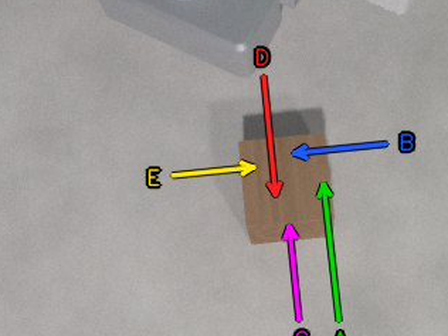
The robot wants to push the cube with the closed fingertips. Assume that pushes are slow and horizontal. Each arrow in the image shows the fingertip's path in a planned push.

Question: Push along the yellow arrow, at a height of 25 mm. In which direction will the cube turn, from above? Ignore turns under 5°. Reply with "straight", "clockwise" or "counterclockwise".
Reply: clockwise

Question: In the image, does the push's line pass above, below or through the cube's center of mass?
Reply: Above it

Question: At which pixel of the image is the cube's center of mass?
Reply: (286, 190)

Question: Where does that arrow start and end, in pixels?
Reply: From (173, 175) to (253, 167)
